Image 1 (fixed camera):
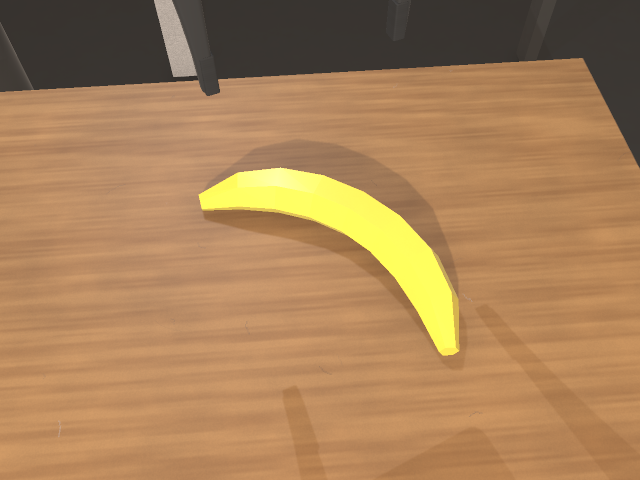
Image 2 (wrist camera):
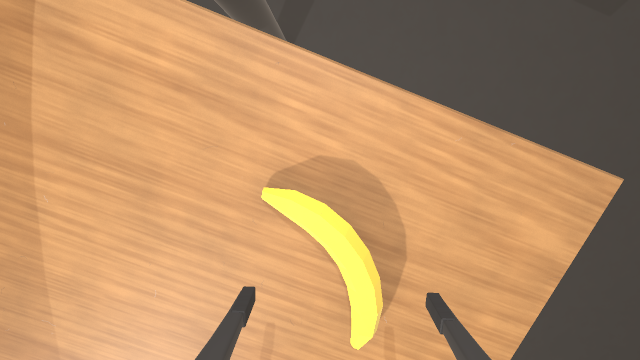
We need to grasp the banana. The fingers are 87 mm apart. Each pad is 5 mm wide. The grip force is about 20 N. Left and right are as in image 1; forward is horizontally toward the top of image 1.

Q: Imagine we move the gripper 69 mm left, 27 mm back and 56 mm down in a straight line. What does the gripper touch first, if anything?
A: Nothing
